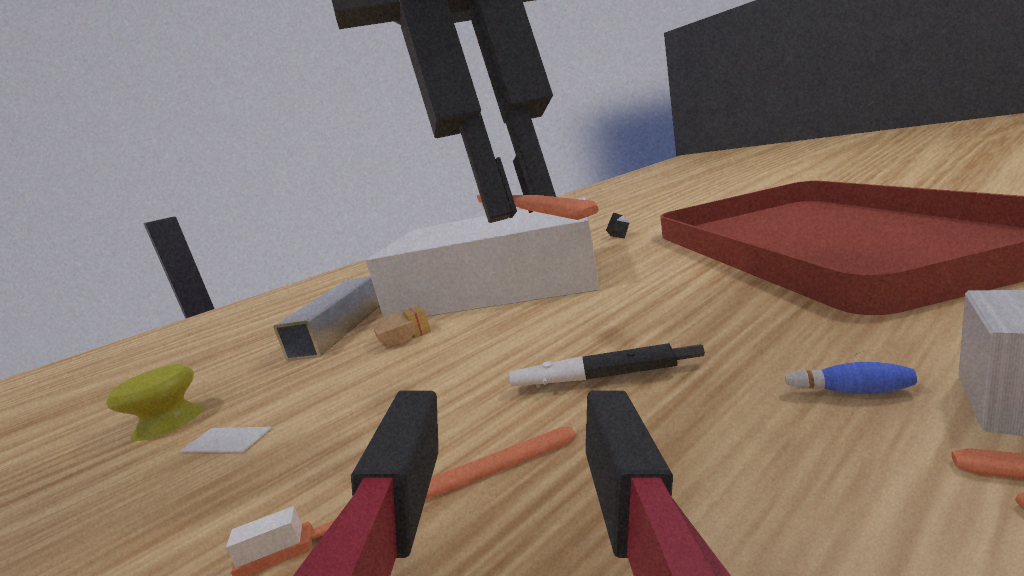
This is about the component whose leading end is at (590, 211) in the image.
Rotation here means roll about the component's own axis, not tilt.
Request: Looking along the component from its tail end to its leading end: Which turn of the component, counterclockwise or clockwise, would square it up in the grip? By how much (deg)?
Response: Counterclockwise, 6°
